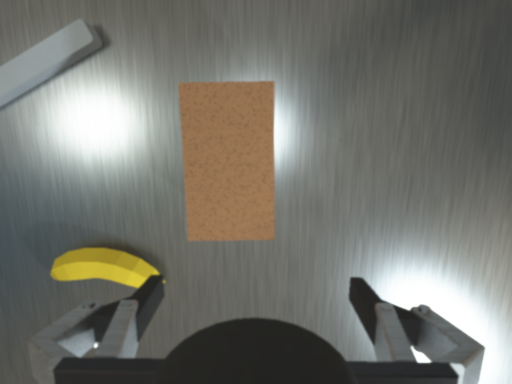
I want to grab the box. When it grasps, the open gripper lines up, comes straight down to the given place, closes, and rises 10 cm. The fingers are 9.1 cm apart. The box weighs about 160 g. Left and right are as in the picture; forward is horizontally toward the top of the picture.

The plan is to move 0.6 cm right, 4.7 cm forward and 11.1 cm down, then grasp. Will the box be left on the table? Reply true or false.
true

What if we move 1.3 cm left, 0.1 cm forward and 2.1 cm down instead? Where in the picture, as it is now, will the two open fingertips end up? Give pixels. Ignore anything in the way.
(151, 266) and (315, 268)

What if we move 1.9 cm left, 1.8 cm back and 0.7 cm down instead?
(133, 310) and (306, 312)

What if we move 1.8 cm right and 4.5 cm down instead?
(212, 249) and (356, 251)

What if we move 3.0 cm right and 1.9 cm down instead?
(229, 268) and (394, 270)
